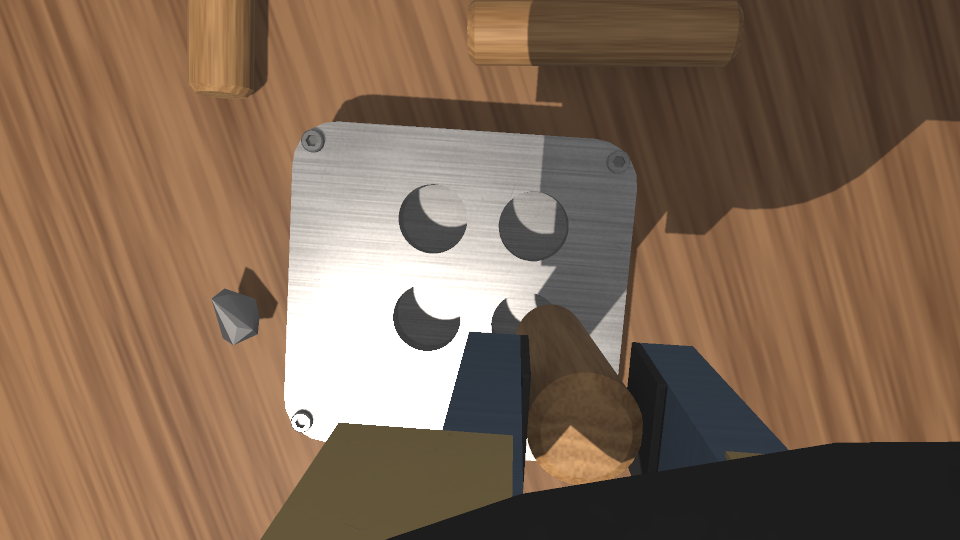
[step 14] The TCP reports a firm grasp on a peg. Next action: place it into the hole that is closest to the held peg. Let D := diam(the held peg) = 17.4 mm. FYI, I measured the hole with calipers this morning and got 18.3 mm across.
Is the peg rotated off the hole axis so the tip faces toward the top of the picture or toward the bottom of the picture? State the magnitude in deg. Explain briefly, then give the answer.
Tip at (549, 336)
50 mm back along its center line: (570, 391)
If it were straight, that would be at (565, 397)
The difference has a component of 5.7 px toward the top of the picture
At about 5.37 px/mm, that's 5.7 / 5.37 = 1.1 mm
Its back end leans asin(1.1 / 50) = 1° that way, so its tip points toward the bottom of the picture
Answer: 1 degree down
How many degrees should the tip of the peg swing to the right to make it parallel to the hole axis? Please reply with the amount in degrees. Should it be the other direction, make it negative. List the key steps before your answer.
Tip at (549, 336)
50 mm back along its center line: (570, 391)
If it were straight, that would be at (565, 397)
The difference has a component of 5.1 px to the right
At about 5.57 px/mm, that's 5.1 / 5.57 = 0.9 mm
Its back end leans asin(0.9 / 50) = 1° that way, so its tip points to the left
Answer: 1
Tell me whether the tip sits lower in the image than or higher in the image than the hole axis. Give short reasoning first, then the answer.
Tip at (549, 336), hole at (525, 326)
Gap along the axis ≈ 2.3 mm
Pushed straight in, it lands at (549, 334)
Its miss has a component of 7.9 px toward the bottom of the picture
Scale that way ≈ 3.69 px/mm
Offset = 7.9 / 3.69 = 2.1 mm
Answer: Lower
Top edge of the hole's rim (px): (525, 292)
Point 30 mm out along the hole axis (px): (527, 354)
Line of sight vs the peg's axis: 12 degrees
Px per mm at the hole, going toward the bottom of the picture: 3.7
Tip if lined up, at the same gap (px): (525, 327)
